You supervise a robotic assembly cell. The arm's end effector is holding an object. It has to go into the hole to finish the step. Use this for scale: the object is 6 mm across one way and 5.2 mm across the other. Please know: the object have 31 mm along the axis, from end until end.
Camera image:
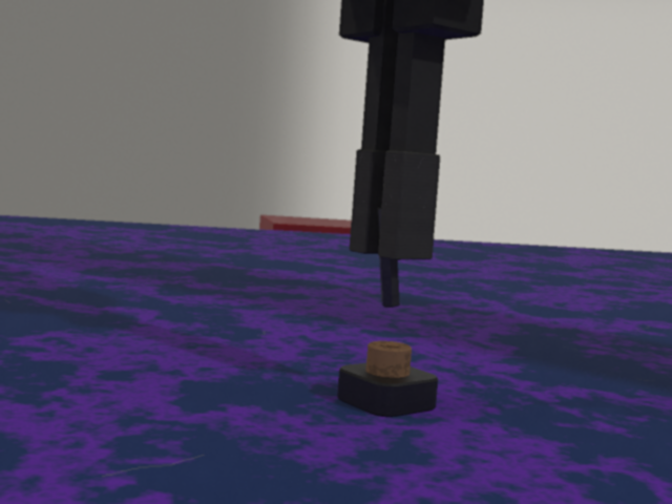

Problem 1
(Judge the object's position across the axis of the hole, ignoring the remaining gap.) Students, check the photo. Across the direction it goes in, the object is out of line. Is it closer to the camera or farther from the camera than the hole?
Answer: Farther
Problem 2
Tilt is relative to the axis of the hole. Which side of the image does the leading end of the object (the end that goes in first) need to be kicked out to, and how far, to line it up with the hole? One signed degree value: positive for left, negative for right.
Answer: 7°
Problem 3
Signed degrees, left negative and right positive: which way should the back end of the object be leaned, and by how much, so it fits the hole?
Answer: +7°
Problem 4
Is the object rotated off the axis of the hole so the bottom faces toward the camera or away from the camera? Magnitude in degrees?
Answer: away, 5°
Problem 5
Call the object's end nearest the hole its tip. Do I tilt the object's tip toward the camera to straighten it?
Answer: Yes.
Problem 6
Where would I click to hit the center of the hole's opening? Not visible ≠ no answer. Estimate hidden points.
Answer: [389, 345]
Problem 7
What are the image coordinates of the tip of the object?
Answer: [390, 305]
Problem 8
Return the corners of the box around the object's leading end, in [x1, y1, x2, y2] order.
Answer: [381, 303, 399, 307]
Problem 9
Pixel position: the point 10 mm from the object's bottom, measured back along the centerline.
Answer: [389, 274]
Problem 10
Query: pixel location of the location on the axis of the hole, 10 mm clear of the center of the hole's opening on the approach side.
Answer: [392, 312]
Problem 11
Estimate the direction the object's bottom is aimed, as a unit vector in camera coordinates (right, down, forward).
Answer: [0.06, 0.98, 0.18]
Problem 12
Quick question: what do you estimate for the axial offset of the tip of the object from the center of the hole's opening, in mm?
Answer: 11.1 mm
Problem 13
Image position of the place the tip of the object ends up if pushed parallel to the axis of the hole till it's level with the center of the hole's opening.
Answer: [387, 341]
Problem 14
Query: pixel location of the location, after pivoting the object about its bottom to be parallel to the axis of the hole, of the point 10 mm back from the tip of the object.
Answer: [393, 273]
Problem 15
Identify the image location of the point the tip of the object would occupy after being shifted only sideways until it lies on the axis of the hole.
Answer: [392, 309]
